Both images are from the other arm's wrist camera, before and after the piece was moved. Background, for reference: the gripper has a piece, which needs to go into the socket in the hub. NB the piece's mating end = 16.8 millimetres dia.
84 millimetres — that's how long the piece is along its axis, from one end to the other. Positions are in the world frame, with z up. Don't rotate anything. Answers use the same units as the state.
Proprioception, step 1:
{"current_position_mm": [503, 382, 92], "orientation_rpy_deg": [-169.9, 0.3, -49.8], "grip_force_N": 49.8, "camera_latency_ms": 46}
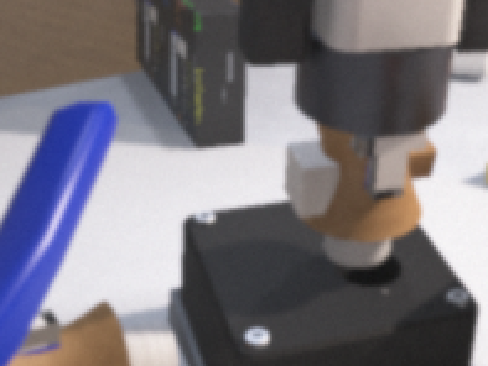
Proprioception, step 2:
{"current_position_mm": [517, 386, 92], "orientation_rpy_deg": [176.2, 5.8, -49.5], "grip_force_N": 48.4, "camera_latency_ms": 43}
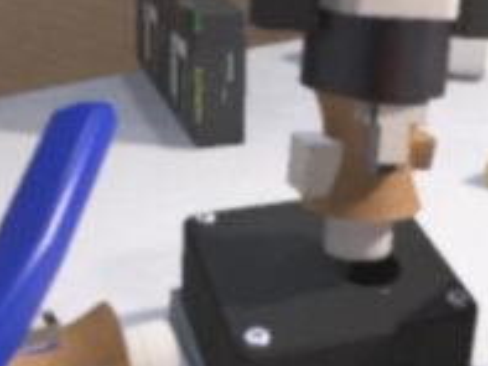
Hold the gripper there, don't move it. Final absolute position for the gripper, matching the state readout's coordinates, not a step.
[517, 386, 92]
